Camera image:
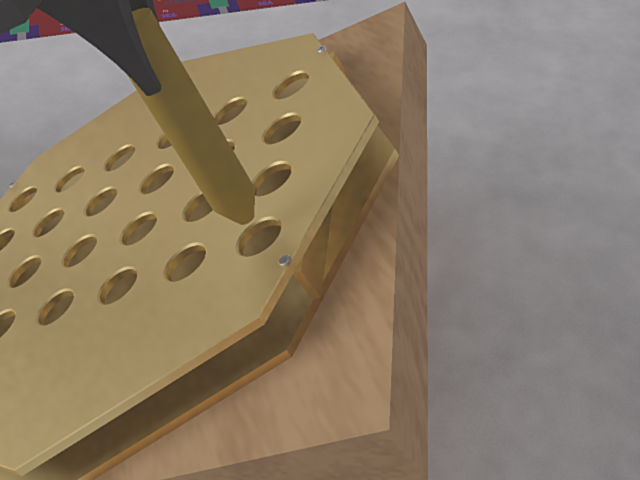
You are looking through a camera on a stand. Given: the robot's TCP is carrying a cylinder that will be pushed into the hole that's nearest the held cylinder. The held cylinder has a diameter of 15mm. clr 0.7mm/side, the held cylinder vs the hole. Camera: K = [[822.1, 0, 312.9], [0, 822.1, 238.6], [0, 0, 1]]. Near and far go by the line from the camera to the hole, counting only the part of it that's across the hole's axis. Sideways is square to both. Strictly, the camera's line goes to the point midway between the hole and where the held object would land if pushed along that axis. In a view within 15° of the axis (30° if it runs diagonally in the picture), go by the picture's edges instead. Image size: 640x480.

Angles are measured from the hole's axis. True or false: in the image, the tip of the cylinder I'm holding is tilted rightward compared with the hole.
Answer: False
